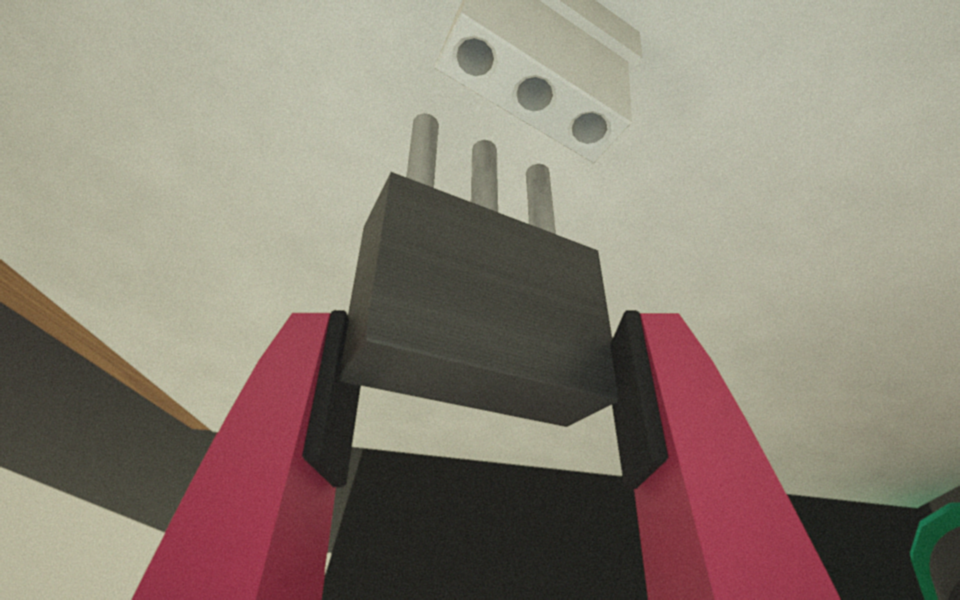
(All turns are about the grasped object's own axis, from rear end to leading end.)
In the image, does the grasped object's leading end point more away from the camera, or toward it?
away
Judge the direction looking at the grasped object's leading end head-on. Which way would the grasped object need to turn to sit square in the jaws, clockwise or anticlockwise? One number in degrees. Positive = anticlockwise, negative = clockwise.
-28
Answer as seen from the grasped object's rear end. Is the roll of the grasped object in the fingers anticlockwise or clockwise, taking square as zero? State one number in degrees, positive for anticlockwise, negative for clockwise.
-28
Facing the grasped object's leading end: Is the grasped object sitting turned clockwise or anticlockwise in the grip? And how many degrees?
anticlockwise, 28°
